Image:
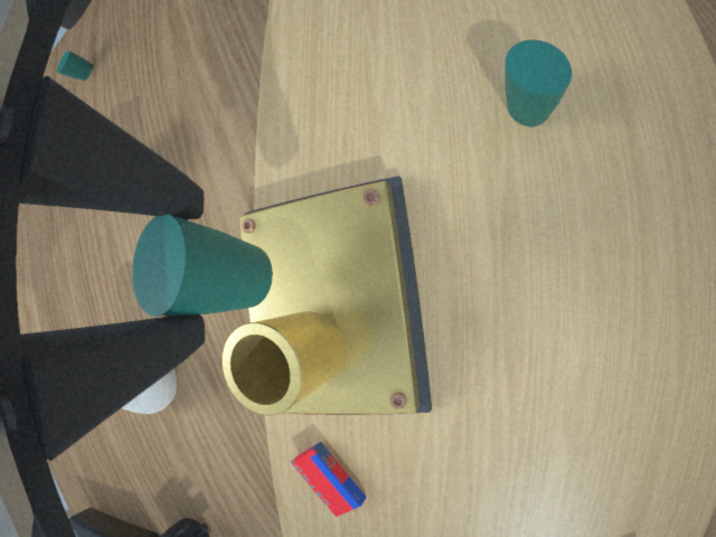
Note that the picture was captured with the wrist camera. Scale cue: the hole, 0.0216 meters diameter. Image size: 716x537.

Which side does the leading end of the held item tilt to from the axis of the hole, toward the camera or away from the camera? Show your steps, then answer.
Leading end at [248, 276]
30 mm back along its center line: [158, 264]
If it were straight, that would be at [167, 277]
The difference has a component of 8.4 px away from the camera
At about 3.01 px/mm, that's 8.4 / 3.01 = 2.8 mm
Its back end leans asin(2.8 / 30) = 5° that way, so its leading end points toward the camera
Answer: toward
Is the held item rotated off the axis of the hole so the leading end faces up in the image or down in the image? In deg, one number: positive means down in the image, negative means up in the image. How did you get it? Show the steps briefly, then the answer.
Leading end at [248, 276]
30 mm back along its center line: [158, 264]
If it were straight, that would be at [167, 277]
The difference has a component of 15.7 px up in the image
At about 4.64 px/mm, that's 15.7 / 4.64 = 3.4 mm
Its back end leans asin(3.4 / 30) = 7° that way, so its leading end points down in the image
Answer: 7
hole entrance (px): [258, 370]
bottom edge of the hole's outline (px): [267, 405]
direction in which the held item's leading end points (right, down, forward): [0.41, 0.10, 0.91]
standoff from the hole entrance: 3.3 mm
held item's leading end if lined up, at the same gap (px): [252, 373]
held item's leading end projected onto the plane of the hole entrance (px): [255, 276]
